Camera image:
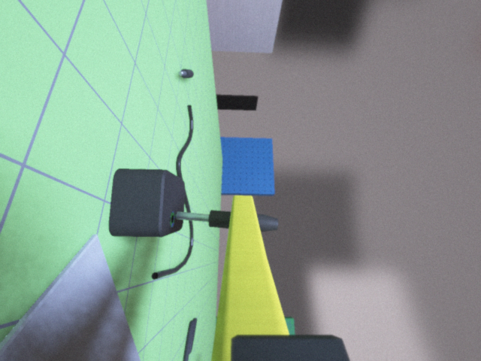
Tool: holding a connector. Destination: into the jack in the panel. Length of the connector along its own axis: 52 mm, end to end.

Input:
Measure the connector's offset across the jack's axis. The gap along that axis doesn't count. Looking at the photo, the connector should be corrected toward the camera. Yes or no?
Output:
No
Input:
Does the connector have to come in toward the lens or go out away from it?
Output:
out
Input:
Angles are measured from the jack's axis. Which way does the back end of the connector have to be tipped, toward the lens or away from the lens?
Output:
Away from the lens
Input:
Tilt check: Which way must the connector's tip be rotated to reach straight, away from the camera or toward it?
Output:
The tip must be rotated 7° toward the camera.
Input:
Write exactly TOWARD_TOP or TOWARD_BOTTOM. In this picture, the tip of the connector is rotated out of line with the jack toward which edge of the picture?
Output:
TOWARD_TOP
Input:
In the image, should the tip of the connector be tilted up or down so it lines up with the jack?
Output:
down
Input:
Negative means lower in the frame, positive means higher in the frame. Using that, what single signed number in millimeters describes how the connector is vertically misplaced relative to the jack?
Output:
+2.0 mm
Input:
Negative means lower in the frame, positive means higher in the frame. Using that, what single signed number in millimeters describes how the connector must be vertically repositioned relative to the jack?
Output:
-2.0 mm
